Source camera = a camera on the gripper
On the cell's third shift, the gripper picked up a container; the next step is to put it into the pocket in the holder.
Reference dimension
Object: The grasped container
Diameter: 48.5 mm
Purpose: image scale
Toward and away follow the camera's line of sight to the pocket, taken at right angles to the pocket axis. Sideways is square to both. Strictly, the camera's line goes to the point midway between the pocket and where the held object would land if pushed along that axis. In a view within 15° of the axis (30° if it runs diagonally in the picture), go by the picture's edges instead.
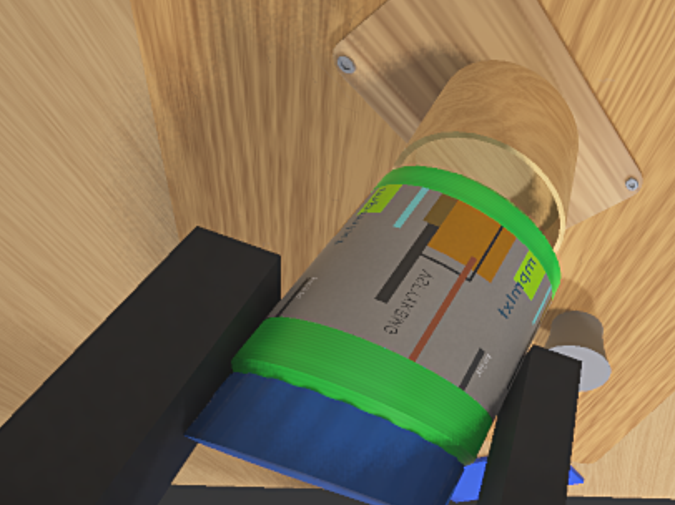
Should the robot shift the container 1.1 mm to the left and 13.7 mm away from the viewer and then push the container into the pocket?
No. Tilt the container's tail end 9° to the right and 17° toward the viewer, pivoting on its leading end. Then make that move, and push it straight in.
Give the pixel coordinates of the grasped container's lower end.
(476, 239)
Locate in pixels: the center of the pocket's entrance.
(481, 214)
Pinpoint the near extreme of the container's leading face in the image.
(489, 187)
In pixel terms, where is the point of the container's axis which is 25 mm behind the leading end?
(428, 315)
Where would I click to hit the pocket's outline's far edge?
(461, 267)
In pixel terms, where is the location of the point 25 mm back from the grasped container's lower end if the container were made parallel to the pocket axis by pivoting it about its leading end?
(452, 306)
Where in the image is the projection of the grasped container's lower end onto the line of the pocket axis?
(459, 272)
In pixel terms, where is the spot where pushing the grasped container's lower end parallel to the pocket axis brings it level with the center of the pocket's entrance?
(497, 182)
